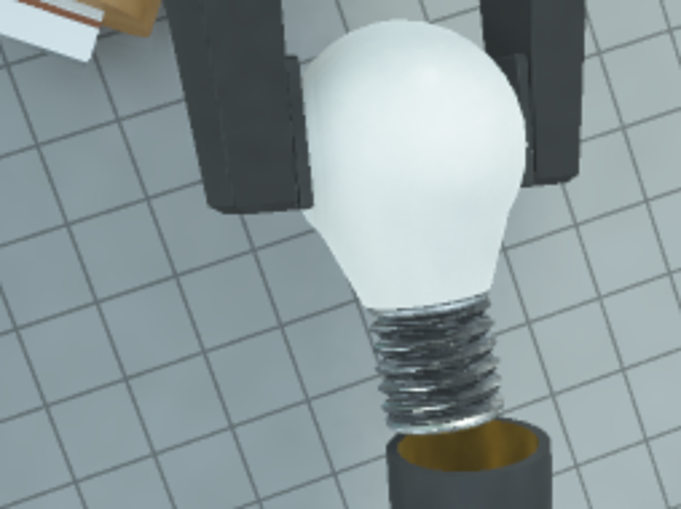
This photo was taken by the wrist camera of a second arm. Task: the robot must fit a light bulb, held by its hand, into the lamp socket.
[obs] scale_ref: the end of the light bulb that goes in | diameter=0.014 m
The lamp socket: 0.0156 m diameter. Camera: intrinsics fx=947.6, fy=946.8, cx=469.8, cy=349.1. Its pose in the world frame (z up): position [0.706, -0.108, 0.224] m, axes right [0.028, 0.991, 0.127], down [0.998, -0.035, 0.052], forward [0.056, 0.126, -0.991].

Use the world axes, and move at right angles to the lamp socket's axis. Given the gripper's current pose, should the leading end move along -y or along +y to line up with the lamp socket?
+y

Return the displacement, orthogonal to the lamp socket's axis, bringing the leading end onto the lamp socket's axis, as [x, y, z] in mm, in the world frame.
[0.6, 2.1, 3.1]

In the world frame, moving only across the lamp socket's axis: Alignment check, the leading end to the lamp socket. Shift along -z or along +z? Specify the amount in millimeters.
+z, 3.1 mm

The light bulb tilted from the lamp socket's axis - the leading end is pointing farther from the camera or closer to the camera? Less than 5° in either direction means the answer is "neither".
neither

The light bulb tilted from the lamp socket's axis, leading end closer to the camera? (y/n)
Yes

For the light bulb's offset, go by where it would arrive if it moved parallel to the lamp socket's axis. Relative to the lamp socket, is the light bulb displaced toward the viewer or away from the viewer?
Away from the viewer

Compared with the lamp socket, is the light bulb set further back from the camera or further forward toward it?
Further back

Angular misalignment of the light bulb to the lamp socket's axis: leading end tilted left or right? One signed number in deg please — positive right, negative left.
+5

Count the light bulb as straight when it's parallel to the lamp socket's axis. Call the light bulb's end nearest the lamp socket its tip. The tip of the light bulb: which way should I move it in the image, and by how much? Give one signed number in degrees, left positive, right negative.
5°

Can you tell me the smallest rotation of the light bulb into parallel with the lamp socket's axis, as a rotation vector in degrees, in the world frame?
[-1, 4, -5]

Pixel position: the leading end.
x=445, y=416

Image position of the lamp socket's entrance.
x=468, y=443

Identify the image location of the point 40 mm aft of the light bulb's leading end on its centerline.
x=390, y=49

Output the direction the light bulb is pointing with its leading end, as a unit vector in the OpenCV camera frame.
[0.14, 0.97, 0.21]

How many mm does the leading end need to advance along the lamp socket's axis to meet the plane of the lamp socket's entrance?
2.2 mm

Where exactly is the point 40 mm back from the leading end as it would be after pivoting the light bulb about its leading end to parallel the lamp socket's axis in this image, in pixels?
x=426, y=44

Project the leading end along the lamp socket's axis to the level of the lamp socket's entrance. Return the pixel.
x=446, y=435
